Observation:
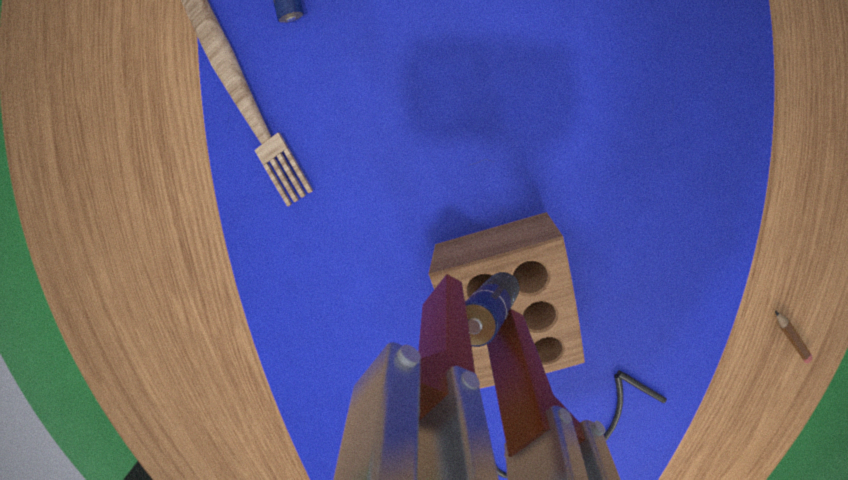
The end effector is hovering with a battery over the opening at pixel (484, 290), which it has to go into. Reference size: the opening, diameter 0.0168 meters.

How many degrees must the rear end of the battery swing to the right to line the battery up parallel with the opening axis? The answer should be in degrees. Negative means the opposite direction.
+13
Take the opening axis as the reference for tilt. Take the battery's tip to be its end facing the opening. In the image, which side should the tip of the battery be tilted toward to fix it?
Left
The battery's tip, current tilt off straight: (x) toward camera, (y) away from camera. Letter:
y
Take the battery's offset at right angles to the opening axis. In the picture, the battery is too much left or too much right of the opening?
Too much right
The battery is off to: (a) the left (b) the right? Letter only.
b
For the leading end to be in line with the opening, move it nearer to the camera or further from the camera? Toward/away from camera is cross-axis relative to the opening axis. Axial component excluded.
Further
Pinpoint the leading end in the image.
(503, 288)
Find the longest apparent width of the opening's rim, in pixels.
36 px
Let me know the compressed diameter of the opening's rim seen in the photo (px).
32 px
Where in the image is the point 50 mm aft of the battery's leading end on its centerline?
(474, 325)
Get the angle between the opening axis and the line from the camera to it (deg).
29 deg
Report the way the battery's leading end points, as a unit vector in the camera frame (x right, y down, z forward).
[0.37, -0.10, 0.92]
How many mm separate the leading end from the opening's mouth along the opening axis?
11.9 mm
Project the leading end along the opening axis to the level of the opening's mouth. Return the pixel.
(500, 275)
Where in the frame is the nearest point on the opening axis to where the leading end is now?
(485, 304)
